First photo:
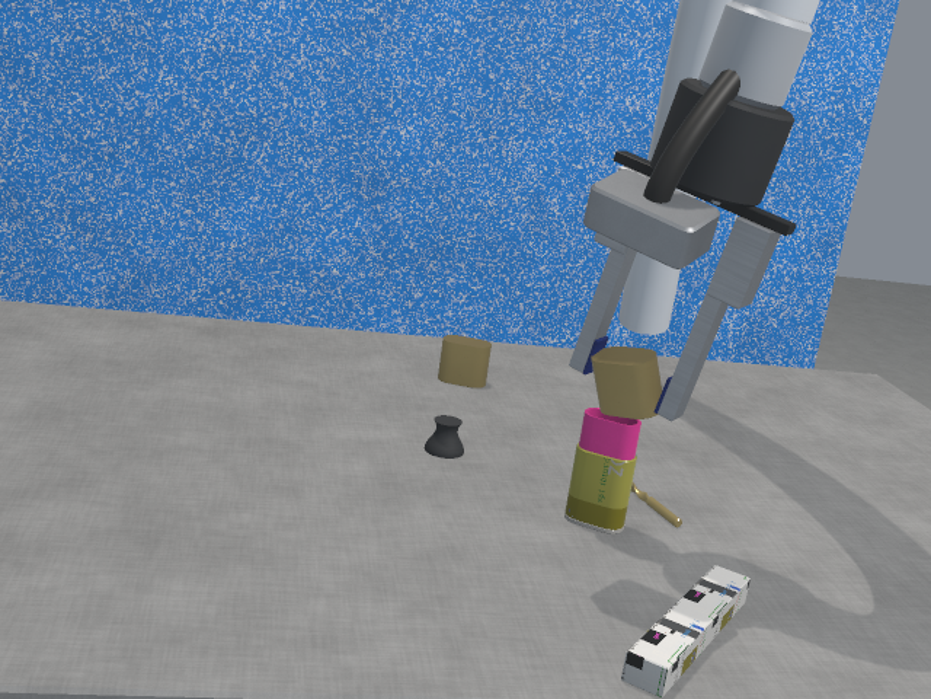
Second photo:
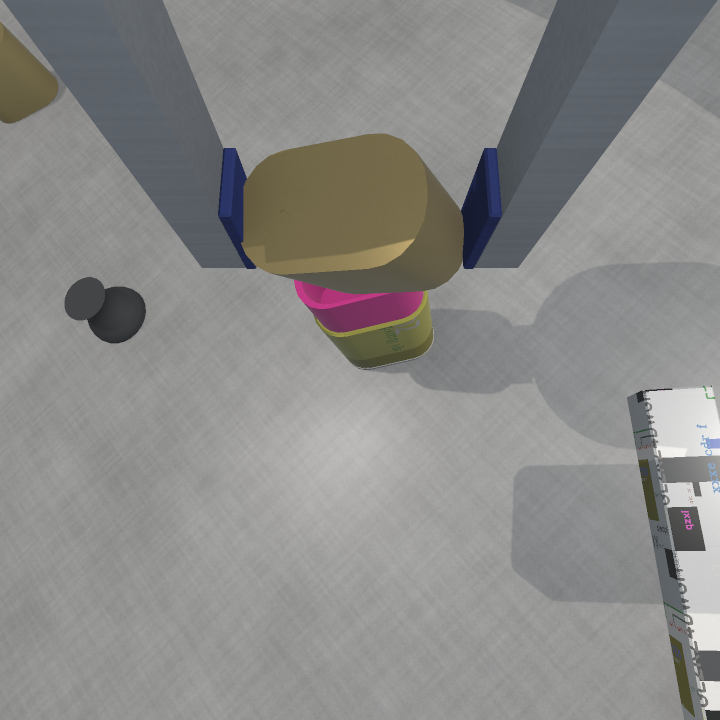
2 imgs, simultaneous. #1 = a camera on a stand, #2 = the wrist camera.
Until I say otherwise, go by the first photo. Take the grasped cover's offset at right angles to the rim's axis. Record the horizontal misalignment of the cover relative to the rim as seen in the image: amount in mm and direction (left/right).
10.1 mm right
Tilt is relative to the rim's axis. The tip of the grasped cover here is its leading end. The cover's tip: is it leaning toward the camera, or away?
away
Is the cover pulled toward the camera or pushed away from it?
pulled
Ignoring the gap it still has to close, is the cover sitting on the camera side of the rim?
Yes
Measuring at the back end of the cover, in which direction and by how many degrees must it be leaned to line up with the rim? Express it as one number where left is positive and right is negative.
-17.8°
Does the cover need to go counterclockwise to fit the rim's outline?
Yes
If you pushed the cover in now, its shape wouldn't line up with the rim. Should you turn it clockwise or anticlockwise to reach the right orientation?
Turn it anticlockwise.
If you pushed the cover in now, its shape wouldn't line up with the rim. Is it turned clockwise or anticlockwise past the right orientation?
It's turned clockwise past it.
